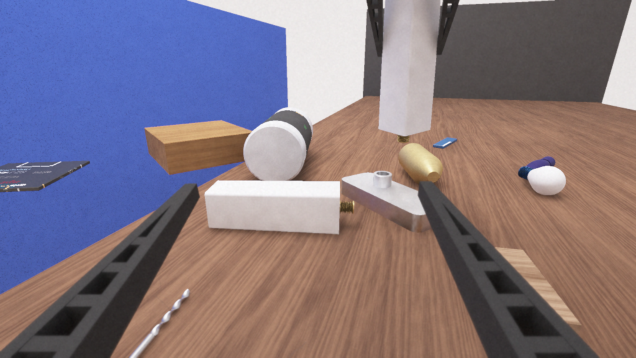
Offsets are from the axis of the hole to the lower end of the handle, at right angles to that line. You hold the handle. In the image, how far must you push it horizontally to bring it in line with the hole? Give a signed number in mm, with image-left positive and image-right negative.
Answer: +14.3 mm
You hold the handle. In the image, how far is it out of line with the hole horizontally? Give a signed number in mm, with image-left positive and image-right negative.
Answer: -14.3 mm
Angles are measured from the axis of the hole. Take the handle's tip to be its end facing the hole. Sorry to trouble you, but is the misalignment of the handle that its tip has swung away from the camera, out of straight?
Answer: Yes
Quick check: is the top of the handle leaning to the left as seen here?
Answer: Yes.
